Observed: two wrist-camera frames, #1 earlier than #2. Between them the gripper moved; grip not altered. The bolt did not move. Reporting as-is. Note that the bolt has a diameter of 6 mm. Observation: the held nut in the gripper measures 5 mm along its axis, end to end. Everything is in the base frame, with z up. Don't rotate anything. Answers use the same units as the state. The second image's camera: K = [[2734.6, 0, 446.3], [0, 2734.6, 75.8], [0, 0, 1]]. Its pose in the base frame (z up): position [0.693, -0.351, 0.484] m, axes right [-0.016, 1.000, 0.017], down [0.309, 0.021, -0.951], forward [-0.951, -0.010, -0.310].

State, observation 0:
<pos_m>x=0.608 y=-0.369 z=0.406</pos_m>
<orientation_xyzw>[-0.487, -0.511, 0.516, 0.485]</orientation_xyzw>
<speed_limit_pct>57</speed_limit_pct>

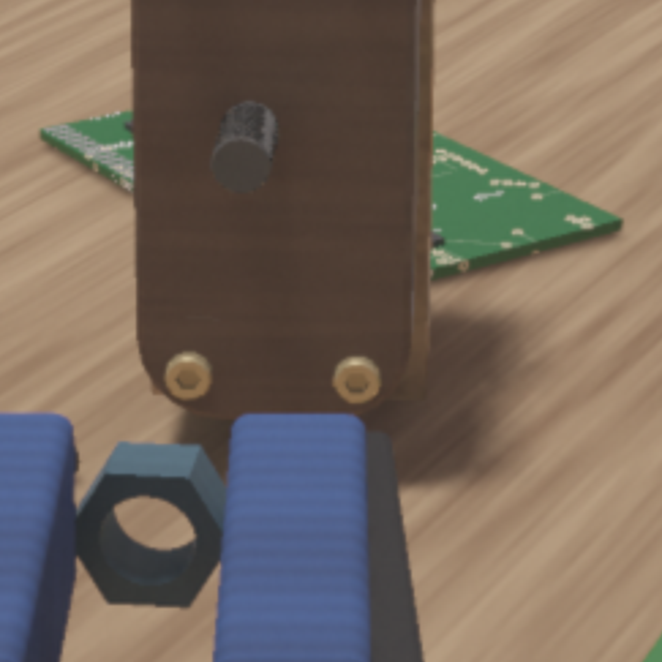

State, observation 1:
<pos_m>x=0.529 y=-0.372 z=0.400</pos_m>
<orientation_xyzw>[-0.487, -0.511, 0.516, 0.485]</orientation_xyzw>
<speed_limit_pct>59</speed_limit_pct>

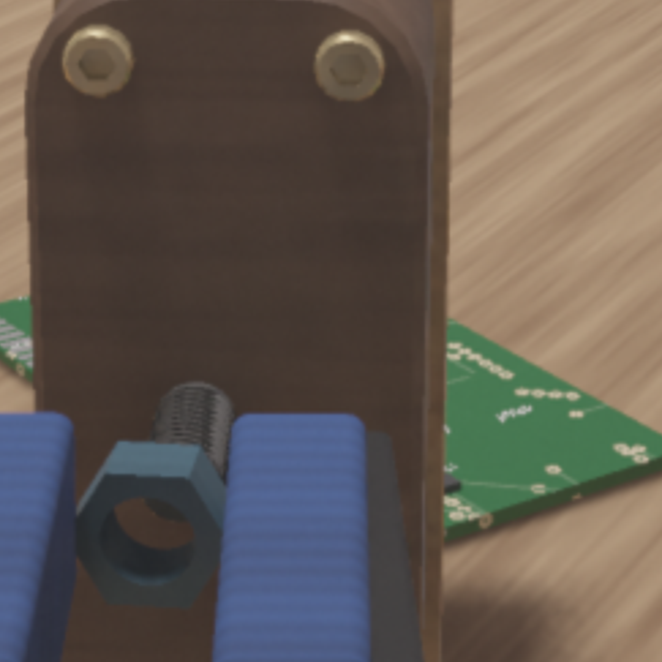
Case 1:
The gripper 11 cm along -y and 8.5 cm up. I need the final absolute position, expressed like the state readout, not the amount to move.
x=0.529 y=-0.482 z=0.485
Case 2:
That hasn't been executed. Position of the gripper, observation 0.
x=0.608 y=-0.369 z=0.406
